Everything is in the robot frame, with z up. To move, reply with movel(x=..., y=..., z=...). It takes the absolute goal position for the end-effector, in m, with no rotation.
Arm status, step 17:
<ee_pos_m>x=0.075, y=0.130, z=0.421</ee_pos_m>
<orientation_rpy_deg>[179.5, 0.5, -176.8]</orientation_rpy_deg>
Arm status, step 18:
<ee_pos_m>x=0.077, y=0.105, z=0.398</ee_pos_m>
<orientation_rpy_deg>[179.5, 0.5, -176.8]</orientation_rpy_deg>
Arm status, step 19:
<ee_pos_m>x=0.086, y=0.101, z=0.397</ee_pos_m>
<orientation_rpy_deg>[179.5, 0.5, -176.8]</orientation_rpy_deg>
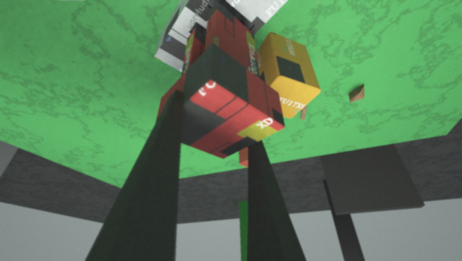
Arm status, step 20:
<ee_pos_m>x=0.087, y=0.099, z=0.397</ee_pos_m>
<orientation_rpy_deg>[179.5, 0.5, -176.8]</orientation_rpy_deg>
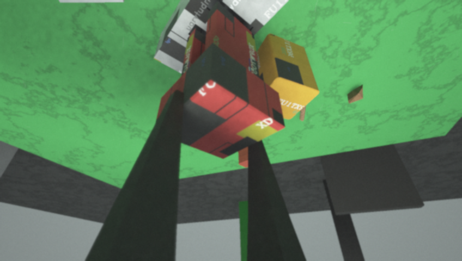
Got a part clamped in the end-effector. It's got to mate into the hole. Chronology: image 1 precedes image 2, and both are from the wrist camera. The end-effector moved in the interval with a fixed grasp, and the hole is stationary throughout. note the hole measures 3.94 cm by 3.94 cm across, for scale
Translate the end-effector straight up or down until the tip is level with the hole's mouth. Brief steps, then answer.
Now at x=0.087, y=0.099, z=0.397
Move by x=0.000, y=0.000, z=-0.008
x: 0.087 + 0.000 = 0.087
y: 0.099 + 0.000 = 0.099
z: 0.397 - 0.008 = 0.389
So: movel(x=0.087, y=0.099, z=0.389)
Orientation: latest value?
[179.5, 0.5, -176.8]
